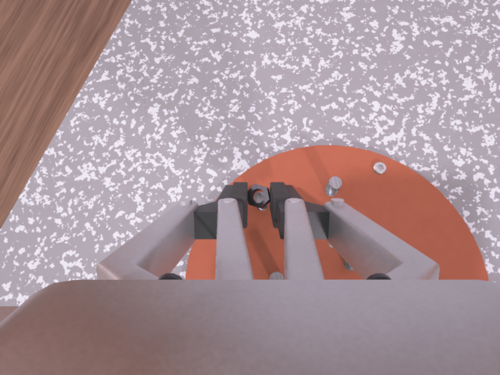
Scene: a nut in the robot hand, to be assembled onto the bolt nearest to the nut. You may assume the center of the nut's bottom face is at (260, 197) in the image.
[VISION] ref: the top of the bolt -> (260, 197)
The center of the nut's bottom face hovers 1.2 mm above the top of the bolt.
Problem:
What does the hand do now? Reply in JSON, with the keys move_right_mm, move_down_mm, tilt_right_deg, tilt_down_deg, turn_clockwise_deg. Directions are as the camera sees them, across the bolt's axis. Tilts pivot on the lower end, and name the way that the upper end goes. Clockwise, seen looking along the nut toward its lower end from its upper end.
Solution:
{"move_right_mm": 0.0, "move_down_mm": 0.0, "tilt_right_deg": 9, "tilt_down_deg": -7, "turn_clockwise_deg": 0}
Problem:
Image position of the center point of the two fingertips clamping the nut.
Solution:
(258, 195)
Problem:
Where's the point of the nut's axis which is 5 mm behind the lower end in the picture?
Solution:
(257, 195)
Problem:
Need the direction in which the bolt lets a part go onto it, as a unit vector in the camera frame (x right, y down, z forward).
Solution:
[0.08, 0.27, 0.96]
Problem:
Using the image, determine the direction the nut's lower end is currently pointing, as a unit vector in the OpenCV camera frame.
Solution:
[0.25, 0.14, 0.96]
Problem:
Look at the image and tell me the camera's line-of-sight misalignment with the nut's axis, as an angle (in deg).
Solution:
14°
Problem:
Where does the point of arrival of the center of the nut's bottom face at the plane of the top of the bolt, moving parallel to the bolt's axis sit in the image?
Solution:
(260, 197)
